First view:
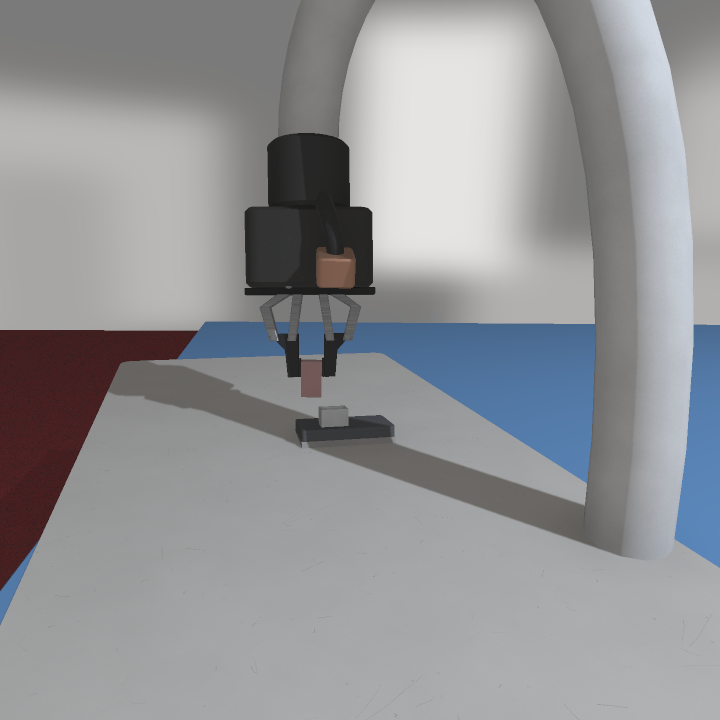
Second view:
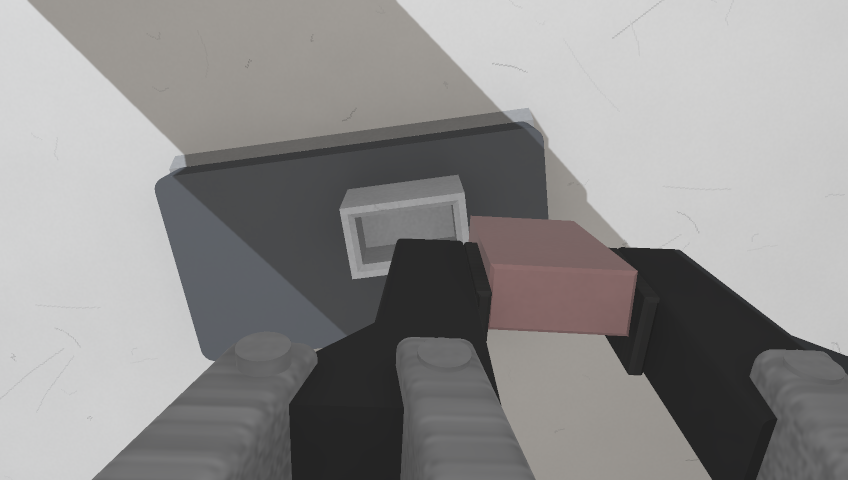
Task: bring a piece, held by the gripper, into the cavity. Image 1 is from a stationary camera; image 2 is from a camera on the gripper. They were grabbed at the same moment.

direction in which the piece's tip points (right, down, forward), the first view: [-0.04, 0.98, 0.21]
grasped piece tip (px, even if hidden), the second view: (519, 241)
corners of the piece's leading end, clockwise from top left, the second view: (472, 218), (569, 222), (565, 264), (469, 259)
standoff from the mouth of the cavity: 11.1 mm

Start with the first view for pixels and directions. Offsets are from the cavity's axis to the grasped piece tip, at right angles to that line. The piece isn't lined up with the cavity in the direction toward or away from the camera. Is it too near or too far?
Too near

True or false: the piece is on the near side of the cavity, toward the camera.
True

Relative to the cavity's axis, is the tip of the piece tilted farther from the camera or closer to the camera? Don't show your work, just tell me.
farther

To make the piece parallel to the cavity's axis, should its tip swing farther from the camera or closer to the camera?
closer
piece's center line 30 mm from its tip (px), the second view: (558, 297)

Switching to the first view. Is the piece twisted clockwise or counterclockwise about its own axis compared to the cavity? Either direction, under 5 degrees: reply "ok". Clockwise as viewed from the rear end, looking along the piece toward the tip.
clockwise
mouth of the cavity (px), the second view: (407, 236)
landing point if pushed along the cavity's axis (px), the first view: (311, 408)
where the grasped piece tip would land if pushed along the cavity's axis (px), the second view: (509, 222)
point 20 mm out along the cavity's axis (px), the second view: (406, 277)
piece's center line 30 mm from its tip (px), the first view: (311, 362)

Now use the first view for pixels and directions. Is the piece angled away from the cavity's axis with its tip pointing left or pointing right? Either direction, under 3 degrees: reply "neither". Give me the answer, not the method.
neither
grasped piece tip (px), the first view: (311, 396)
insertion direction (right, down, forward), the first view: [0.00, 0.99, 0.12]
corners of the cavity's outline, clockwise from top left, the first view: (321, 407), (342, 406), (345, 408), (323, 409)
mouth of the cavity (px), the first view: (333, 407)

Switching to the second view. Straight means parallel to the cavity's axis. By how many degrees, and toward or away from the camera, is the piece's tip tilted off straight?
6 degrees, away from the camera.
